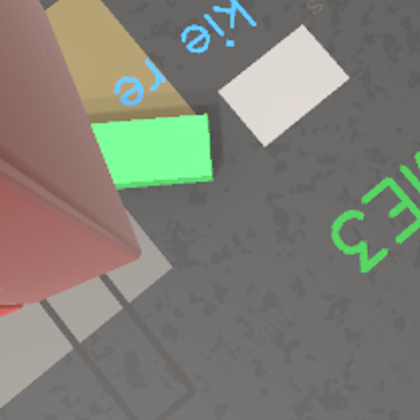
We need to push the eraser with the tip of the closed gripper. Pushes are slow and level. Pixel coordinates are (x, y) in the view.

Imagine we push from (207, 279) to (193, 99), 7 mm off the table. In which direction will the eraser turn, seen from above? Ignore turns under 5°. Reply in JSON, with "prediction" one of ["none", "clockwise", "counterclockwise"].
{"prediction": "counterclockwise"}
